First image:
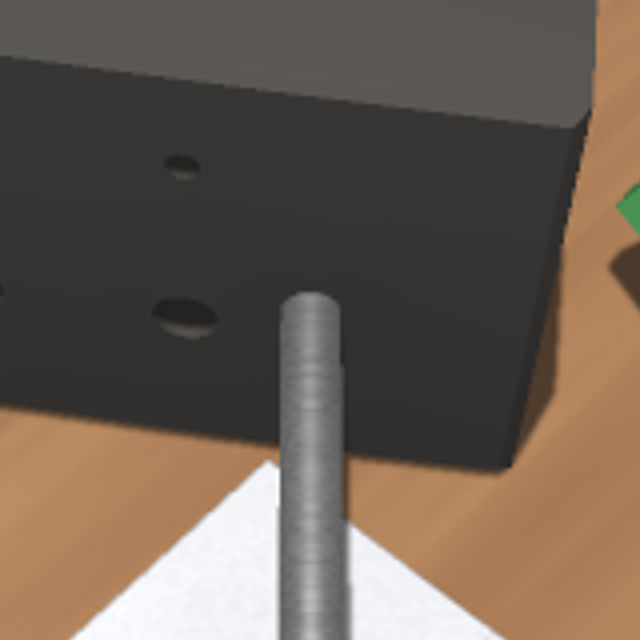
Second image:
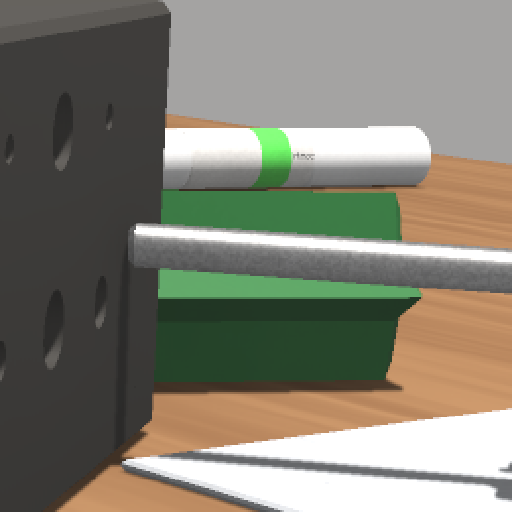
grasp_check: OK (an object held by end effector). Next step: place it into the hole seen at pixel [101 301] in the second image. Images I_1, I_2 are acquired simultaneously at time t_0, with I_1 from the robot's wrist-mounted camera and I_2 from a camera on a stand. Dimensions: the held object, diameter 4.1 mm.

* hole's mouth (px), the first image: [185, 317]
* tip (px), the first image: [310, 303]
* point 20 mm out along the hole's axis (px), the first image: [136, 557]
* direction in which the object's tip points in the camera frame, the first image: [-0.04, -0.70, 0.71]
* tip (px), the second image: [129, 244]
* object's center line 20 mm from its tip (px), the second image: [346, 259]
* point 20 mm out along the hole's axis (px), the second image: [322, 322]
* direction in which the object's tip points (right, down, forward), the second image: [-0.97, -0.06, 0.23]
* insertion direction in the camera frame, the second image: [-0.93, -0.06, 0.35]
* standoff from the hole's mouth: 0 mm
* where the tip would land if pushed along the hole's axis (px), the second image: [125, 243]
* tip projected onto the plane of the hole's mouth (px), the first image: [311, 299]

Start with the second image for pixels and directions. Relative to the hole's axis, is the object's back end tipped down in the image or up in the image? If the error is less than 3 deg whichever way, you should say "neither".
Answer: neither

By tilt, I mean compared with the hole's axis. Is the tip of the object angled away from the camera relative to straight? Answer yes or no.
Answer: no

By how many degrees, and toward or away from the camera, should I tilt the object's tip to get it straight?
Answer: 7 degrees, away from the camera.

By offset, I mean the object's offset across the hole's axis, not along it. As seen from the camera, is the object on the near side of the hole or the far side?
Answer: far

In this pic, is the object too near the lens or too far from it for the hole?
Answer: Too far
